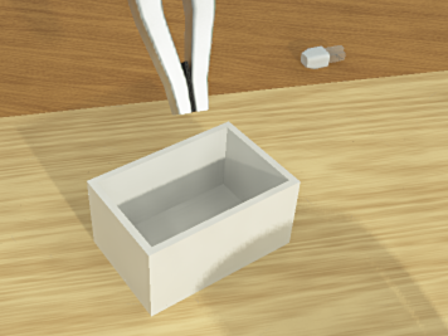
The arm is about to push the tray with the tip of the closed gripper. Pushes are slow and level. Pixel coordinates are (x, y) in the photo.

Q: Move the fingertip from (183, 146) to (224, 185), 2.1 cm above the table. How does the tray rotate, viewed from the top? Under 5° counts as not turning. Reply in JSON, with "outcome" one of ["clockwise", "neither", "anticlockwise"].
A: {"outcome": "clockwise"}
